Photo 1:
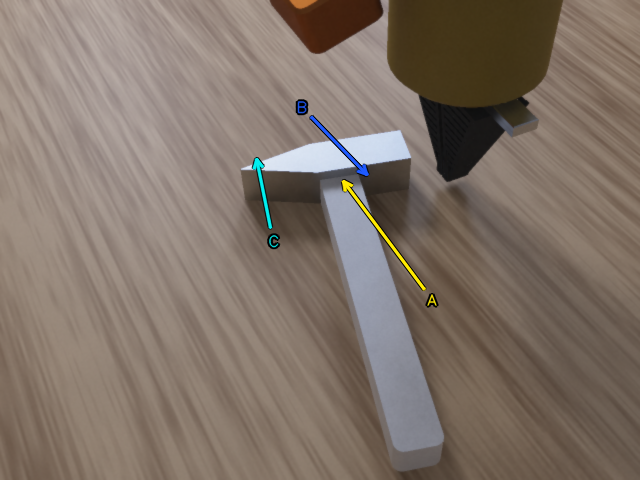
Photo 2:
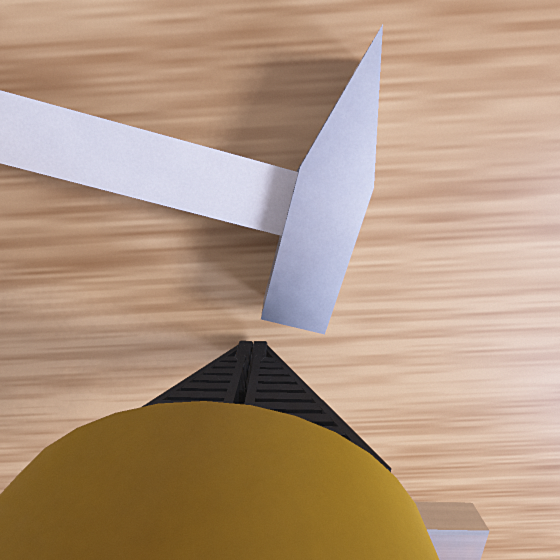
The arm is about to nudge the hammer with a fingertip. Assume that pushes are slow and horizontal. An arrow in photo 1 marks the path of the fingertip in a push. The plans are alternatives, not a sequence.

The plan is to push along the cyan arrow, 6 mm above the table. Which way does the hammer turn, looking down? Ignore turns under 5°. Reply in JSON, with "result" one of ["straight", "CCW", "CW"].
{"result": "CW"}

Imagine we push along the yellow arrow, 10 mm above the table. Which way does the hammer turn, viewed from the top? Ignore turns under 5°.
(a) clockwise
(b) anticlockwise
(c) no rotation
a
